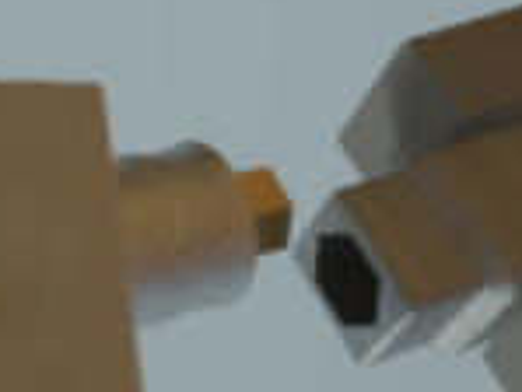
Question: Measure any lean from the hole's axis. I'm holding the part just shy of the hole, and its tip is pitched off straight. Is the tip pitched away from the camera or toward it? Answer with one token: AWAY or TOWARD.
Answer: AWAY
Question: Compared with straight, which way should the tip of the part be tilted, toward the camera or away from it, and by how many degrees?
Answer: Toward the camera, 4°
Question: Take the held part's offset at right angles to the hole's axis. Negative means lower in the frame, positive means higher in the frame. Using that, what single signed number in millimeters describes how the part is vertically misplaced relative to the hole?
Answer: +7.2 mm
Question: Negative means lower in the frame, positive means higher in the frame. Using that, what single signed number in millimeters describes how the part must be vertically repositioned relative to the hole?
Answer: -7.2 mm
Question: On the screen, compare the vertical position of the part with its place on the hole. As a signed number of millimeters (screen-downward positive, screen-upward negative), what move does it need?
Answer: +7.2 mm
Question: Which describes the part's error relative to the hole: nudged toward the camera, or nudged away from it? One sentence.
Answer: It's nudged away from the camera.
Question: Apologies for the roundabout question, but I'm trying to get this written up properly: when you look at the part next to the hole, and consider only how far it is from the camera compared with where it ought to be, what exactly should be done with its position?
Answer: Move it closer to the camera
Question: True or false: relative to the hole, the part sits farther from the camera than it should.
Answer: True
